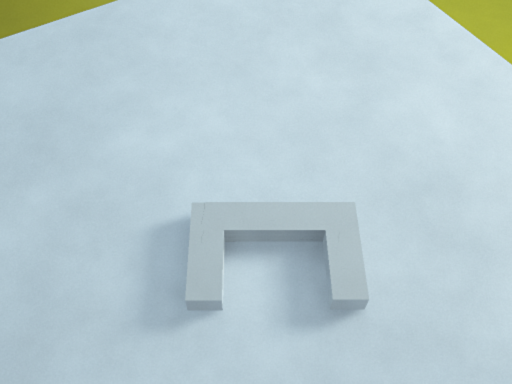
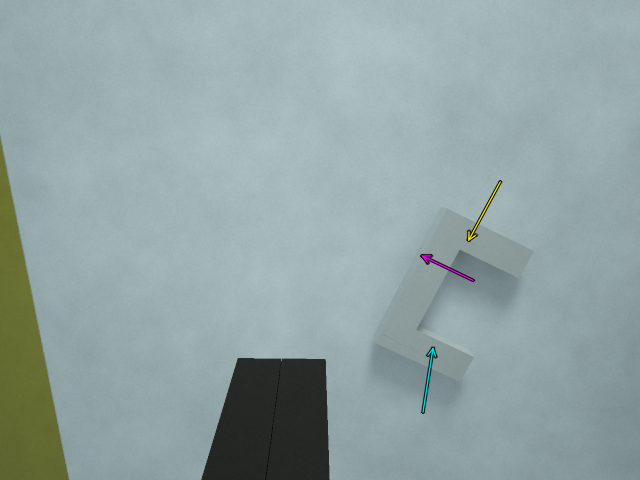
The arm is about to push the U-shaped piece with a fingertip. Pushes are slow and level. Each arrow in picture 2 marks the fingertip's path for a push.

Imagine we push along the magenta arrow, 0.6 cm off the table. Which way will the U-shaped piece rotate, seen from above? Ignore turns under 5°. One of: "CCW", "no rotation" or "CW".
CCW
